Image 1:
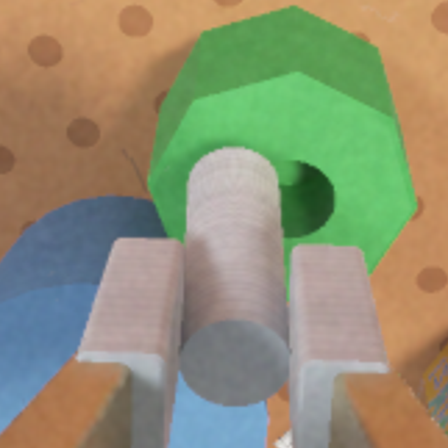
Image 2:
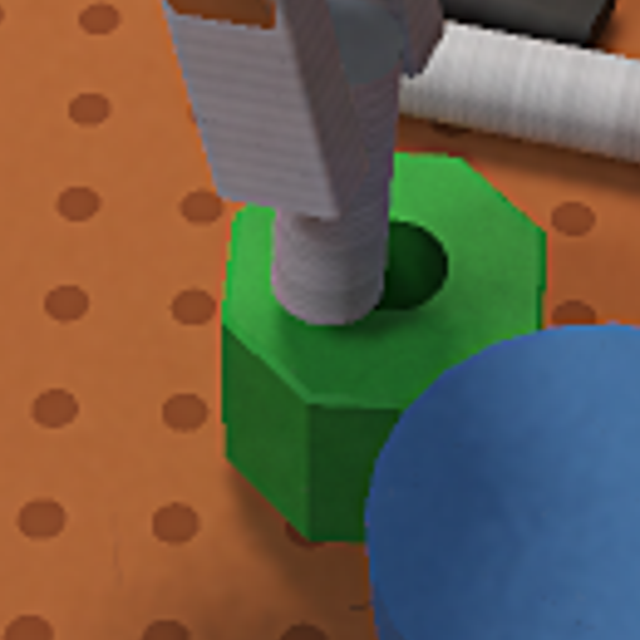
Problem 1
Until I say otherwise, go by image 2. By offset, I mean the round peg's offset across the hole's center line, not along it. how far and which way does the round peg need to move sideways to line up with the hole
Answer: 8.3 mm right
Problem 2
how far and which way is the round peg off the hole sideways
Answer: 8.3 mm left
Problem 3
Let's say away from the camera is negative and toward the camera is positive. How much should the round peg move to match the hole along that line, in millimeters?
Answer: -6.8 mm
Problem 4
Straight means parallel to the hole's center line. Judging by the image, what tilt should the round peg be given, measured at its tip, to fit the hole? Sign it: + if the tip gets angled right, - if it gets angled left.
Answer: 2°
